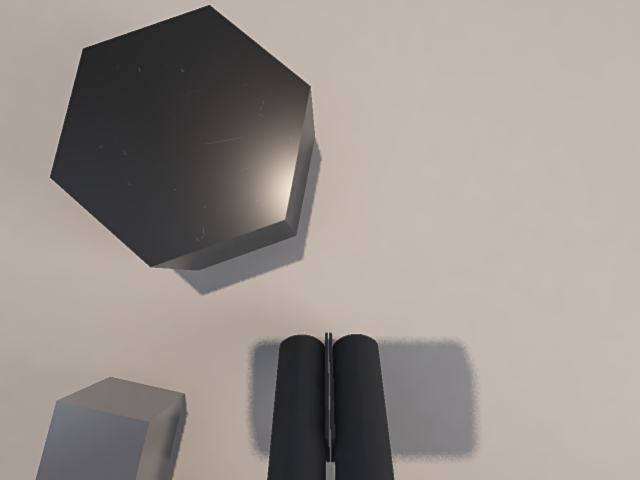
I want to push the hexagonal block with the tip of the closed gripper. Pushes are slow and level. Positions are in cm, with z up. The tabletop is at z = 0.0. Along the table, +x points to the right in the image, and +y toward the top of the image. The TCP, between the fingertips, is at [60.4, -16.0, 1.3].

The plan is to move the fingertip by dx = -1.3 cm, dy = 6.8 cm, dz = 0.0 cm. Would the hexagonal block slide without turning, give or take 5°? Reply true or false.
false

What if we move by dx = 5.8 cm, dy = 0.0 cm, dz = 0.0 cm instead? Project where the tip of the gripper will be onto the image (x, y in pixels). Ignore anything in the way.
[524, 347]

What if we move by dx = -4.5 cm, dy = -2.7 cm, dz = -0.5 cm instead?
[182, 433]

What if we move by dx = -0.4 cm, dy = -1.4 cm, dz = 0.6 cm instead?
[313, 401]

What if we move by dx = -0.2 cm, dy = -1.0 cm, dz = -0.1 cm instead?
[323, 381]

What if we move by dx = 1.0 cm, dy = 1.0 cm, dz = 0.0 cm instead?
[362, 314]
